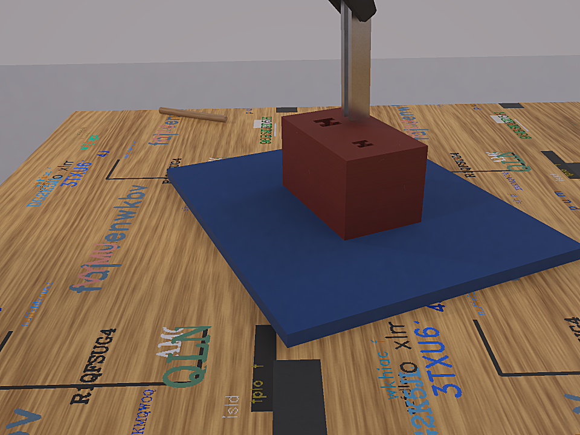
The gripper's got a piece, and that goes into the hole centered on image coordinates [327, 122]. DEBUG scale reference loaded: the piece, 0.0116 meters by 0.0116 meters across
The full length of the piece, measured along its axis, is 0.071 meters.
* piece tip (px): [355, 116]
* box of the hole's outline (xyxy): [313, 118, 341, 126]
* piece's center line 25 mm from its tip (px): [355, 71]
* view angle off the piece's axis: 72 deg
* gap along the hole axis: 3.0 mm
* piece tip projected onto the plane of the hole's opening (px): [355, 121]
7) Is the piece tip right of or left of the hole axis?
right
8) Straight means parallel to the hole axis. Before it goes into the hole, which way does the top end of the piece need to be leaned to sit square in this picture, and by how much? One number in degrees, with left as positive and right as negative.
-2°
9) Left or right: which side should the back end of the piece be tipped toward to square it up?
Right
